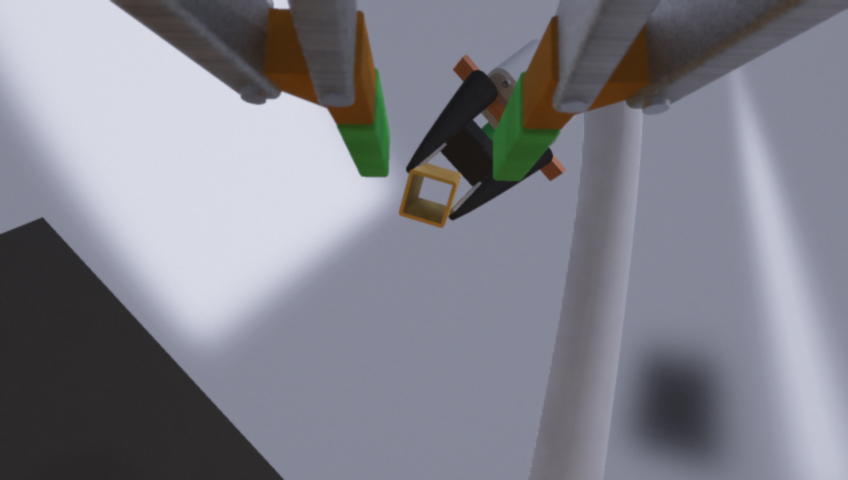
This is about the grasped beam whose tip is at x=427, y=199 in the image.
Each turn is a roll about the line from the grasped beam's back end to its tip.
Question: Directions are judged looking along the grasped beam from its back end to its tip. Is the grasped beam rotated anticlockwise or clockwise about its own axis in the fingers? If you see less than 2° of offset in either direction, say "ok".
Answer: Clockwise
